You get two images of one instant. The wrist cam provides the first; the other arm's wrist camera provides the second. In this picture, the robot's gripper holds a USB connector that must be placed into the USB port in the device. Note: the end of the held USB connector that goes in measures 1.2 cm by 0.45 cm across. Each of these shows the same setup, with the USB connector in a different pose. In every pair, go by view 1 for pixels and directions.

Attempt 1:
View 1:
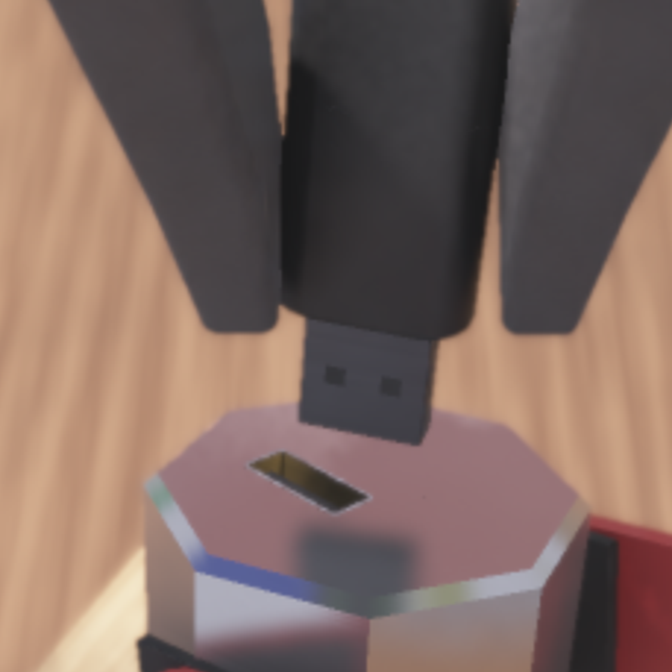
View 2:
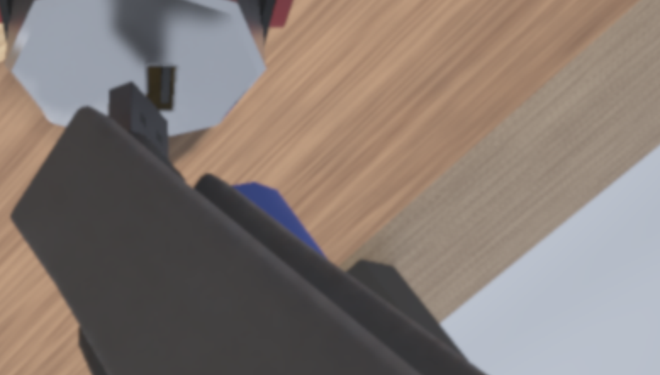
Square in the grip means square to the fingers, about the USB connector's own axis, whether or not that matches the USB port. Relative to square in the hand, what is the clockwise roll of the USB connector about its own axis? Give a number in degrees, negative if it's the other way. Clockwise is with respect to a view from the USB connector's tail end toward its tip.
13.6
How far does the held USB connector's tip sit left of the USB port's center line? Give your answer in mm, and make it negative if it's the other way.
-5.0
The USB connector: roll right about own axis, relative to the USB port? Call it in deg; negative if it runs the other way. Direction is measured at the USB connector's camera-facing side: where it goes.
30.7
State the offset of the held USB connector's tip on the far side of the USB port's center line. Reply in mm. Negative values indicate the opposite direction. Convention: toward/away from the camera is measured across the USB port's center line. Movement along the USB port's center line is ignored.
0.1
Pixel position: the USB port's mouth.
[307, 481]
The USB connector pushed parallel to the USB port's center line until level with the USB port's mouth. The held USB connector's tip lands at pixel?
[360, 483]

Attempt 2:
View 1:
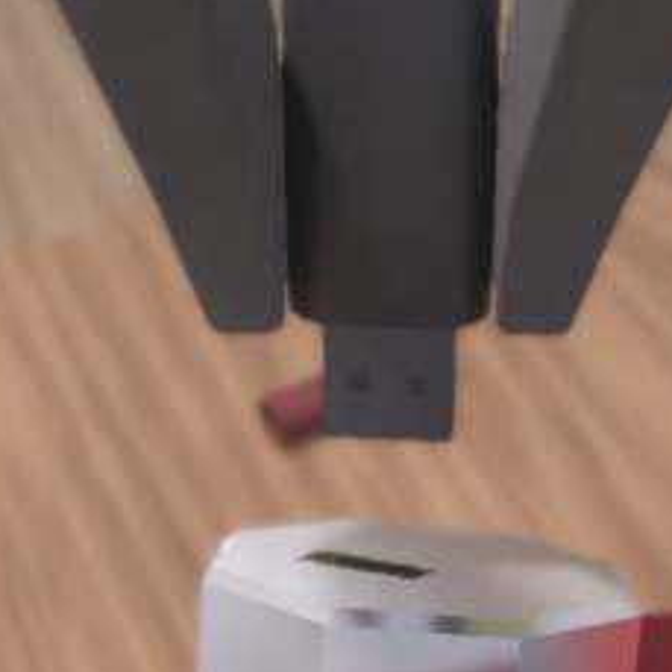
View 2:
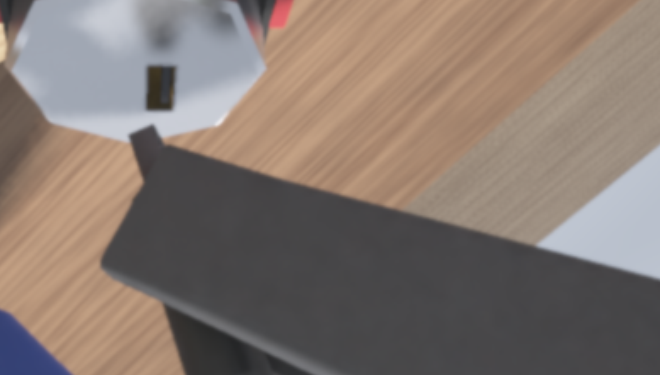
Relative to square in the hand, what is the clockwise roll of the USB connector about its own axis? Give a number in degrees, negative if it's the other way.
5.4
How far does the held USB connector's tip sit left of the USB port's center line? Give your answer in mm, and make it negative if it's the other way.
-1.3
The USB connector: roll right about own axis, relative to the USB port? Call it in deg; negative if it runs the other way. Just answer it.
18.9
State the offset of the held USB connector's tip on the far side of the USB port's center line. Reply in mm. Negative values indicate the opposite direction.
1.1
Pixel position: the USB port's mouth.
[366, 565]
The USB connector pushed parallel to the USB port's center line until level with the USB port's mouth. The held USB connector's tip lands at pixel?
[379, 563]
